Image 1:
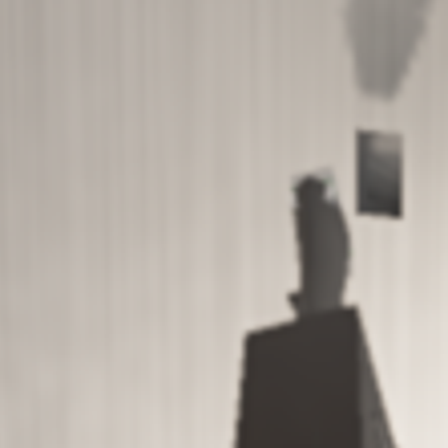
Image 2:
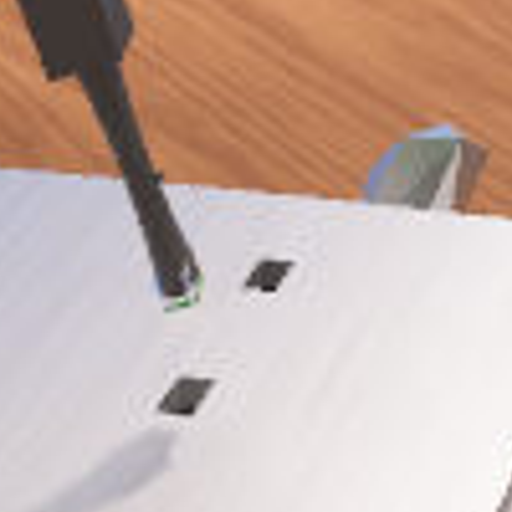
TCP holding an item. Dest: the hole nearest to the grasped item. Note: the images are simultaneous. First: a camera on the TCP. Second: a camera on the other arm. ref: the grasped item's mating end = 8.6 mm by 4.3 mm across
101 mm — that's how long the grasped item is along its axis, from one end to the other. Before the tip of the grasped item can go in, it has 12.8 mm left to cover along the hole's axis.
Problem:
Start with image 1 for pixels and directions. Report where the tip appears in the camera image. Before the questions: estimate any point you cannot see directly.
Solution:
[322, 207]
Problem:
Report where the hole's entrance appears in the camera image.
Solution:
[378, 174]
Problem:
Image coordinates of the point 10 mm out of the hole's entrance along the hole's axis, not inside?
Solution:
[353, 208]
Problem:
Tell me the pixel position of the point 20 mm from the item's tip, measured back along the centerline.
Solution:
[321, 291]
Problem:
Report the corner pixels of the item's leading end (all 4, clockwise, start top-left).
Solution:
[292, 175], [331, 165], [351, 239], [312, 249]
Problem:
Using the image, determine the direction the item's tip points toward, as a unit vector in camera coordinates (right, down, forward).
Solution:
[-0.03, -0.15, 0.99]
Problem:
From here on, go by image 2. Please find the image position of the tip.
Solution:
[194, 319]
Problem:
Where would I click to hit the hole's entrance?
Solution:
[185, 395]
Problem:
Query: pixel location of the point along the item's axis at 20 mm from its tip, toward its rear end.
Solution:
[143, 185]
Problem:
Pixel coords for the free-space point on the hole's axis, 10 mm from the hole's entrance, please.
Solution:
[180, 332]
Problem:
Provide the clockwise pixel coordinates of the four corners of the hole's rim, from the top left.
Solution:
[178, 375], [216, 380], [192, 417], [153, 411]
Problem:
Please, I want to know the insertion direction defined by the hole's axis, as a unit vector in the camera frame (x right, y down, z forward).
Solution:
[0.02, 0.81, 0.58]
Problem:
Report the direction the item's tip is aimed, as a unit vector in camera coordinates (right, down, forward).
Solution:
[0.30, 0.82, 0.49]
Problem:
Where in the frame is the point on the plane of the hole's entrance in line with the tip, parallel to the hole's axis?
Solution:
[200, 401]
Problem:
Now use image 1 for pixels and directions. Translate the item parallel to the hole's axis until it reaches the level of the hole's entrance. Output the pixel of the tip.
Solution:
[356, 164]
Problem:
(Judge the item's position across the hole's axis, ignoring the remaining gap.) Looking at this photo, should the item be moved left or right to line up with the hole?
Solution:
It should be moved right.
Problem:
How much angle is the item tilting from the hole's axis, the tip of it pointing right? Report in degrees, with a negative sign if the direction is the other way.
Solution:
-16.8
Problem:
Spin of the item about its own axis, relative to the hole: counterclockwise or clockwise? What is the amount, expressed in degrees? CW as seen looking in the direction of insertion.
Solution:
14.9 degrees counterclockwise
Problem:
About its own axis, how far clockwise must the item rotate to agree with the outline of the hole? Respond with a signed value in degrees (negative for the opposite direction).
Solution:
14.9
